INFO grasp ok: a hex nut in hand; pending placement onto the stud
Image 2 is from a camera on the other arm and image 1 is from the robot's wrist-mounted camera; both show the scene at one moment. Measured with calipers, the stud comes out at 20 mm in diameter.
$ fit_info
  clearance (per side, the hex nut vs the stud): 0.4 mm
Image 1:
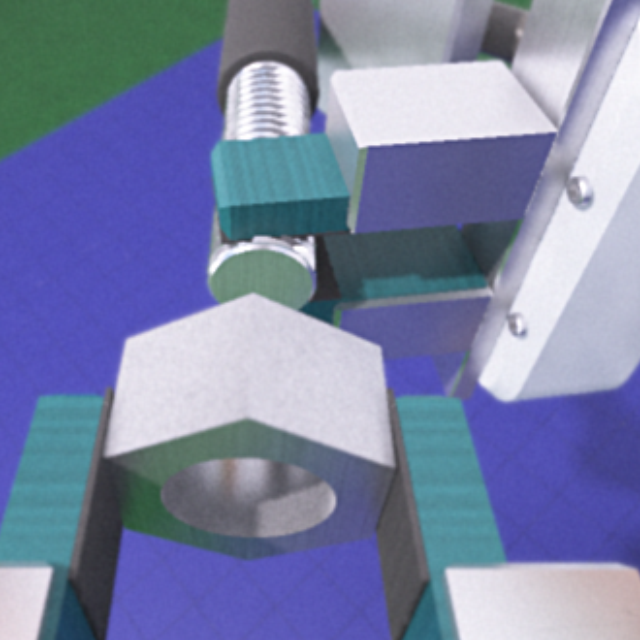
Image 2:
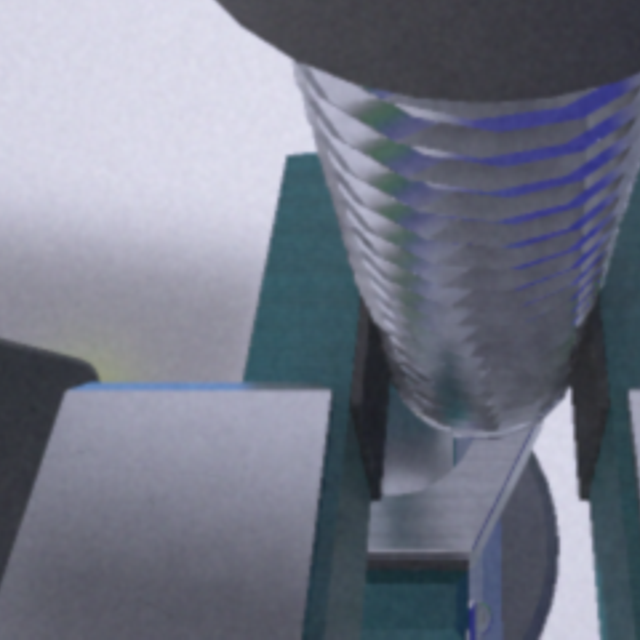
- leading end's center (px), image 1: (252, 383)
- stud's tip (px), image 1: (261, 286)
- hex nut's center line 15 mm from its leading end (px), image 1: (248, 485)
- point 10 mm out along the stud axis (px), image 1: (259, 329)
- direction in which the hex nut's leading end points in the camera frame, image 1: [0.03, -0.73, 0.68]
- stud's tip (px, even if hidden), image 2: (480, 331)
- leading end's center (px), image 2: (397, 398)
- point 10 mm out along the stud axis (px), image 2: (480, 361)
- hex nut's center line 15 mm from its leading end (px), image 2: (405, 427)
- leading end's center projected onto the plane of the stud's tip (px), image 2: (376, 325)
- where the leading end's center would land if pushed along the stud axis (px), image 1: (258, 244)

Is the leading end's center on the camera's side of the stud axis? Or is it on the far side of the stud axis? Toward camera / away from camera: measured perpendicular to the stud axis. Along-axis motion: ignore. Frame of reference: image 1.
camera's side

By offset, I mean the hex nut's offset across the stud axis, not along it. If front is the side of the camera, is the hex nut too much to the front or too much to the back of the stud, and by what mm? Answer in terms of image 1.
Too much to the front, 10.1 mm.

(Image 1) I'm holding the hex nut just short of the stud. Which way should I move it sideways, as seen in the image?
Right.

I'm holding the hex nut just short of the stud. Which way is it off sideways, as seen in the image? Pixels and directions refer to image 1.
Left.
